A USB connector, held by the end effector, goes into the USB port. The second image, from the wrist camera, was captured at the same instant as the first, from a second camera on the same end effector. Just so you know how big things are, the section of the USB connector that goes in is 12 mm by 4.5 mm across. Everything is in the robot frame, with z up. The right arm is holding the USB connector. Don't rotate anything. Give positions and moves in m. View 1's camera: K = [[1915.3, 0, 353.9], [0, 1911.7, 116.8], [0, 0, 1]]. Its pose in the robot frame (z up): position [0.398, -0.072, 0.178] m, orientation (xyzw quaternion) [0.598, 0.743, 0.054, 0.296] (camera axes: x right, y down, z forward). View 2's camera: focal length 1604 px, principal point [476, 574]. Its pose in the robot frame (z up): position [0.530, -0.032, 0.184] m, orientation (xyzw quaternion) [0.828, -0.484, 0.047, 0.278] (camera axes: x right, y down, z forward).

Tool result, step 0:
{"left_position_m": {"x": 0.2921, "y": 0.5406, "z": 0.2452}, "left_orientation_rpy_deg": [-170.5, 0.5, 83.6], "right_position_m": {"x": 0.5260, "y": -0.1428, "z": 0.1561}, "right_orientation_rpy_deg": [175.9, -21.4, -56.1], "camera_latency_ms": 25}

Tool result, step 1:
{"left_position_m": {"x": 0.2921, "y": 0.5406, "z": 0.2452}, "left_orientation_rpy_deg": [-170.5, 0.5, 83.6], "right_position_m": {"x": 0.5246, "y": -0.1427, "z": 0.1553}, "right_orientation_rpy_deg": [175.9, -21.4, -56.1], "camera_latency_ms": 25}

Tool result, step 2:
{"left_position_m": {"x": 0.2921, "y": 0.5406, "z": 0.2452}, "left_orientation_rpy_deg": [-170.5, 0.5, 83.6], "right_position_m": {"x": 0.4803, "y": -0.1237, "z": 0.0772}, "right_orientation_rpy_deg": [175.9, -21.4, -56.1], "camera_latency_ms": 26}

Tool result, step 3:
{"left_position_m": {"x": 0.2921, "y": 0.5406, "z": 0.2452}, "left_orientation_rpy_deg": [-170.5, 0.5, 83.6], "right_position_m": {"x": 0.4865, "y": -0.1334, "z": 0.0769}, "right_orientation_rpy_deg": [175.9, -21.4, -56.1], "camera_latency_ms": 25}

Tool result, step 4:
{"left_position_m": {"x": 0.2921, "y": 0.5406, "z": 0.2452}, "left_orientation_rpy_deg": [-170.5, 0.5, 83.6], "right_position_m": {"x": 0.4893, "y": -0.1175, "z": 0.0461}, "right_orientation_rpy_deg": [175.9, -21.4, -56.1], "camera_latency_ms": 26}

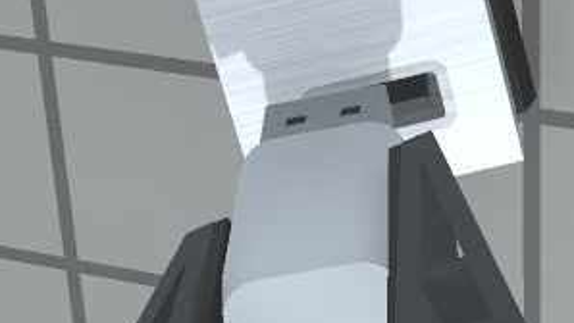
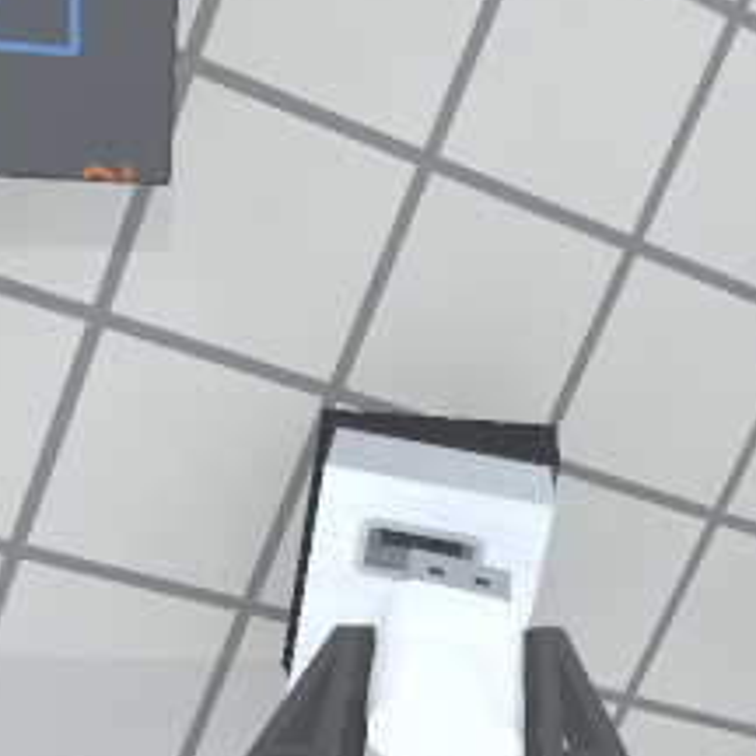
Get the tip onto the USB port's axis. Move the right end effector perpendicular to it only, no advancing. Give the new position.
{"x": 0.4886, "y": -0.1131, "z": 0.0444}
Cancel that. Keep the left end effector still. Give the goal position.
{"x": 0.2921, "y": 0.5406, "z": 0.2452}
